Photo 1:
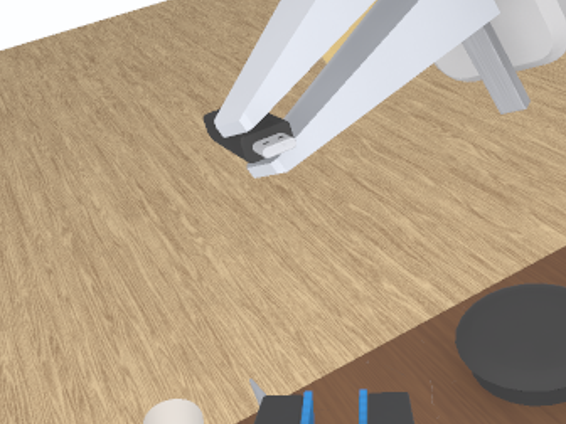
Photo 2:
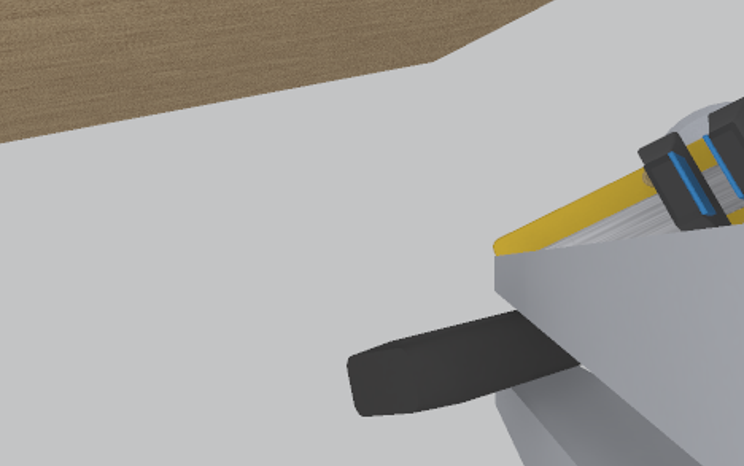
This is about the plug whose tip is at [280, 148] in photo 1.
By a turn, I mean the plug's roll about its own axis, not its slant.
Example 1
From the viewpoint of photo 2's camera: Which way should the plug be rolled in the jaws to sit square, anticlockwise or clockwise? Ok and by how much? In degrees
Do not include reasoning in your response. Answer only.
Clockwise, 17.5°

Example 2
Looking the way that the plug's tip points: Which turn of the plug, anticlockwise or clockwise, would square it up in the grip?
Clockwise

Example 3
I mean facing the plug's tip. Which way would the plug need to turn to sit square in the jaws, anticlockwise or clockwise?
Anticlockwise
